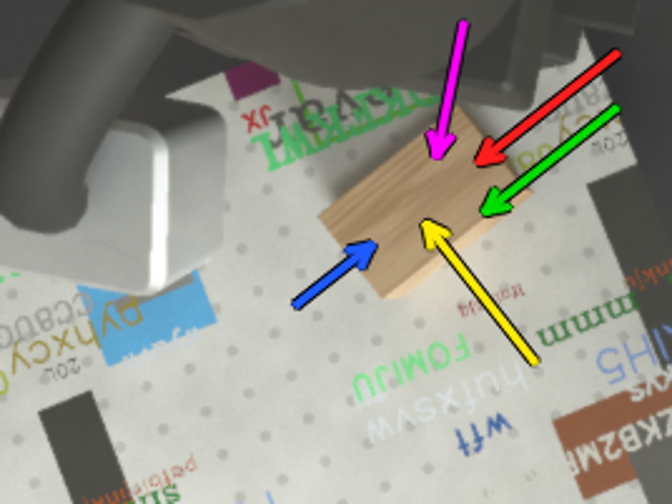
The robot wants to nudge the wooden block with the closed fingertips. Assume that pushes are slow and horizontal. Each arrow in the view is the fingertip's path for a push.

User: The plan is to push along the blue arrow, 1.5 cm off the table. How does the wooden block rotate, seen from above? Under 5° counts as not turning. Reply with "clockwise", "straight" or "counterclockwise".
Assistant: straight
